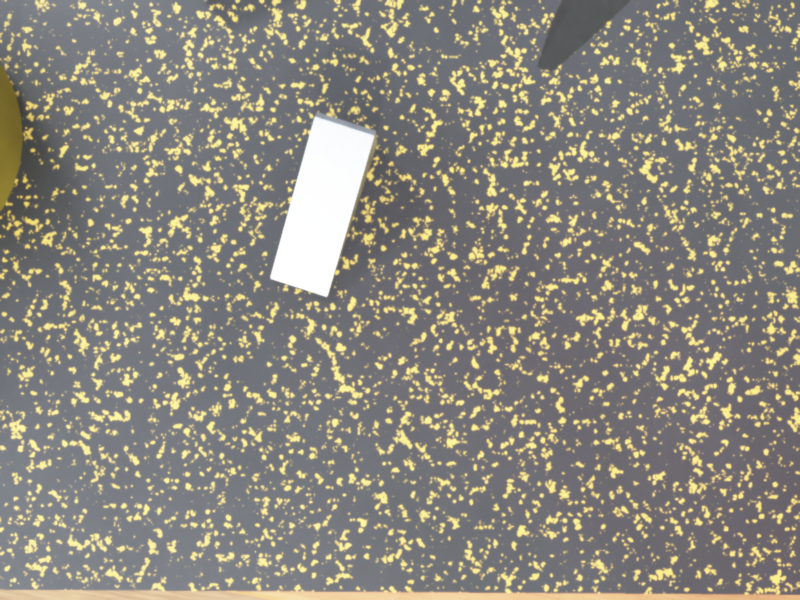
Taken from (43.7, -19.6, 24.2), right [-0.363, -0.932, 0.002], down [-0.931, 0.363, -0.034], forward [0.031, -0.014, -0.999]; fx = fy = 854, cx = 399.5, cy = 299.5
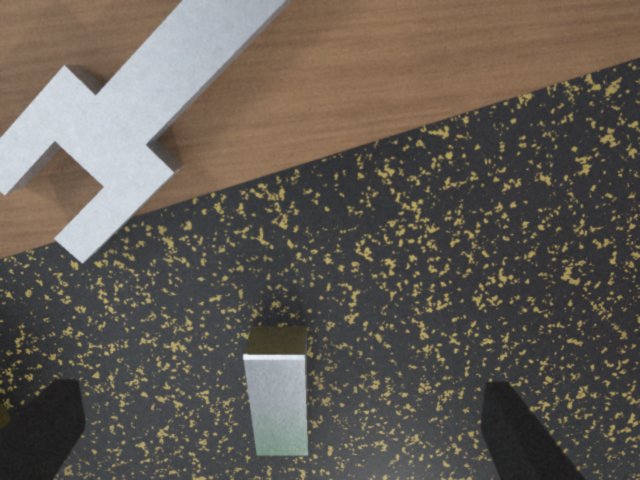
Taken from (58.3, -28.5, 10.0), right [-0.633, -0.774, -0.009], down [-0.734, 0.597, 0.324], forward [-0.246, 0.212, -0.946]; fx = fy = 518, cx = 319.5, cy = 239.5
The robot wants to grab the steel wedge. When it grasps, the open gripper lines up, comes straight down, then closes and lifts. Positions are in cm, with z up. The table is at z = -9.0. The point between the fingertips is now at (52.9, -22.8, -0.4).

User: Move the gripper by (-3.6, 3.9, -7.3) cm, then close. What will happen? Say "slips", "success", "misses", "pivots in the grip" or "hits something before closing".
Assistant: success

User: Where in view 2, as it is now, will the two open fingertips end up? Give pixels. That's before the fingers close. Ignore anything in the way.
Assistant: (162, 399) and (398, 400)

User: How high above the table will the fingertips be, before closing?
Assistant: 1.2 cm

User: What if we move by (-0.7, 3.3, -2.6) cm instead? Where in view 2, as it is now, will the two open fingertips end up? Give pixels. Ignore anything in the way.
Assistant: (62, 421) and (379, 422)
